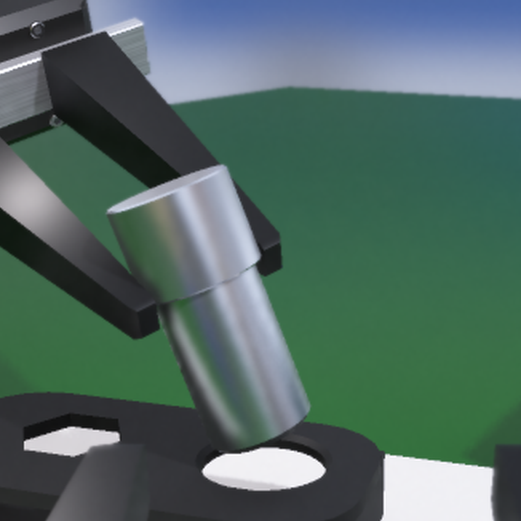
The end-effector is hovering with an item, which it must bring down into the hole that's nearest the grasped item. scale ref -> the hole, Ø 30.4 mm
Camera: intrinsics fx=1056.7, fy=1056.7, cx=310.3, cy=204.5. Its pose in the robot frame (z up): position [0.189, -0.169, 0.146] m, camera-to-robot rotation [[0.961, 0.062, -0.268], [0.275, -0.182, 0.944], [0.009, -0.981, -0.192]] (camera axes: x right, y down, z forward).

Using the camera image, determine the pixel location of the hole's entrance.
(264, 459)
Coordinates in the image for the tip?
(263, 430)
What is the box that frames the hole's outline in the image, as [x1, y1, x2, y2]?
[201, 433, 326, 487]
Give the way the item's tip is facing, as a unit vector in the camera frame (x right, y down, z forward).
[0.35, 0.92, 0.14]
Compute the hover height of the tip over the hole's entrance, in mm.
8.2 mm
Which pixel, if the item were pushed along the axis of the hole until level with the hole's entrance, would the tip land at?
(263, 462)
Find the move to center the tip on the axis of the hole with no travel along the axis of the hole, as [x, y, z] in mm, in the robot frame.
[-0.5, 2.0, 0.0]
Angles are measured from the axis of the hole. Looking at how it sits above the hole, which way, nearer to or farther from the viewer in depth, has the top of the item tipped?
Away from the viewer
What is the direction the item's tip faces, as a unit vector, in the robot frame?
[0.36, 0.06, -0.93]
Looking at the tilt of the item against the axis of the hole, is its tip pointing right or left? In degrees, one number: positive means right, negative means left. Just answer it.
+21
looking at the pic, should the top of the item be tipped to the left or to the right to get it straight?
right
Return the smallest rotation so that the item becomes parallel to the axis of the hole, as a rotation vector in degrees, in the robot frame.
[-4, 21, 0]
